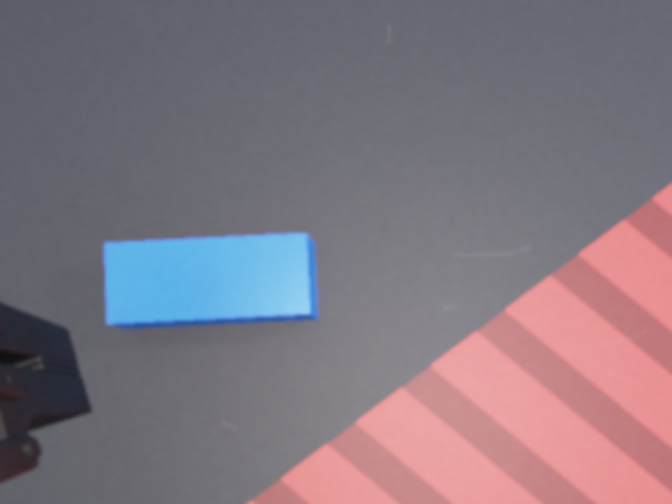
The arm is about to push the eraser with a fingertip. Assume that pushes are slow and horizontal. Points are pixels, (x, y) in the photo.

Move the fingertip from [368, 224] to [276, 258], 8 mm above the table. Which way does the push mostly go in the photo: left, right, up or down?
left

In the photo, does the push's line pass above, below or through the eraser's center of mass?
Through it

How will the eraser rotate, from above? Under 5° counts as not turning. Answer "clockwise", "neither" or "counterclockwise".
neither
